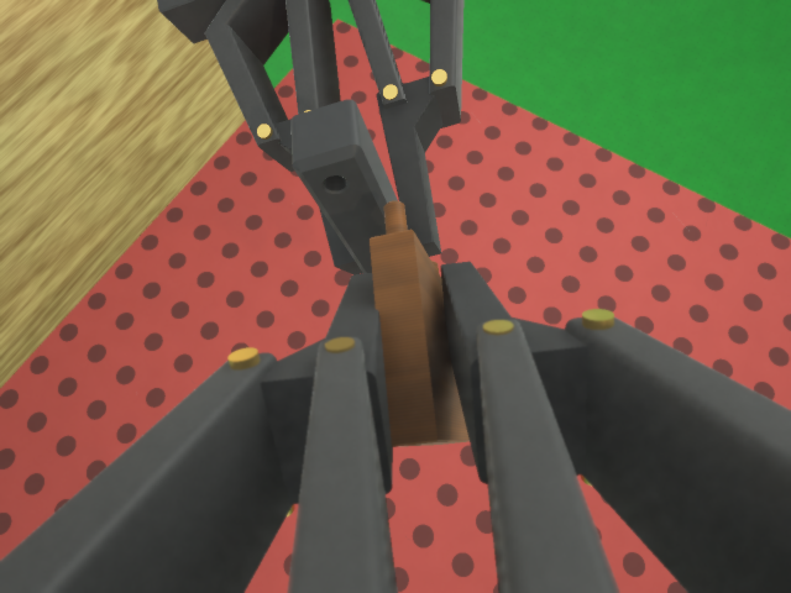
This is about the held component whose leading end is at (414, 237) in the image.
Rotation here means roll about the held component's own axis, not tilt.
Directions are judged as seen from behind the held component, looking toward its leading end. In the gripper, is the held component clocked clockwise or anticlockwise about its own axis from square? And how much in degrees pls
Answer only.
Anticlockwise, 11.4°
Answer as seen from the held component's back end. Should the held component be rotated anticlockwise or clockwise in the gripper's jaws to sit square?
Clockwise
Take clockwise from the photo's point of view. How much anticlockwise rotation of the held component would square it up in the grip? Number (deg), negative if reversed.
-11.4
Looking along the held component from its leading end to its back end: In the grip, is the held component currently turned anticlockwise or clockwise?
Clockwise
